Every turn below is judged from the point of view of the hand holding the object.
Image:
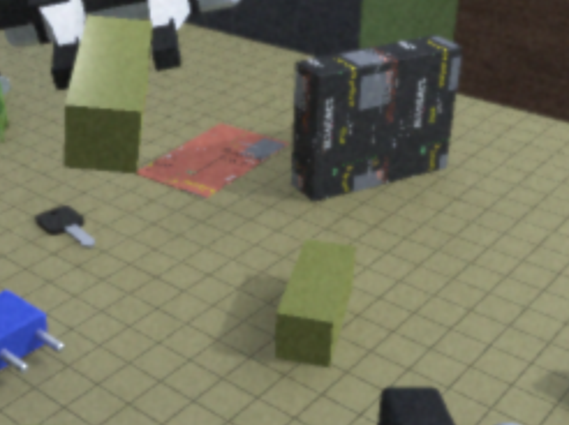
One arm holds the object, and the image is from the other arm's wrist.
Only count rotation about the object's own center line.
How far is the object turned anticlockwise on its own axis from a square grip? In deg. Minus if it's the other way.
+15
